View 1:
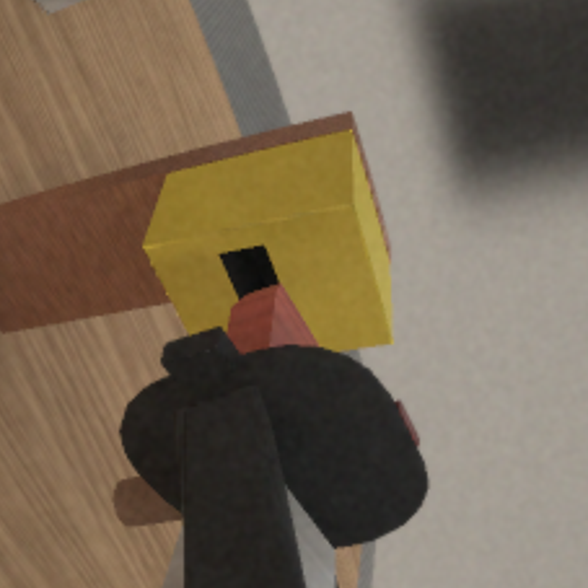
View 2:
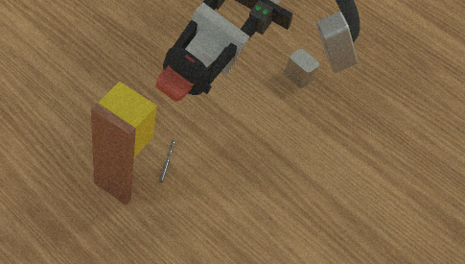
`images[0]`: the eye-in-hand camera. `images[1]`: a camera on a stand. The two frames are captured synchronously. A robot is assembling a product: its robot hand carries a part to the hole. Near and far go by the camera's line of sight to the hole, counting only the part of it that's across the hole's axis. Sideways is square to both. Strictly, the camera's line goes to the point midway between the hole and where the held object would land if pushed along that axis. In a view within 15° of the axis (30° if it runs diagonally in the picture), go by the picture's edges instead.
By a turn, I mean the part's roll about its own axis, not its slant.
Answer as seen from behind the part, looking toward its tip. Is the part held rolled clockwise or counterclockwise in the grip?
Counterclockwise

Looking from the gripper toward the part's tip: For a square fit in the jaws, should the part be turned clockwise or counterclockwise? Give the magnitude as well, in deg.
Clockwise, 9 degrees
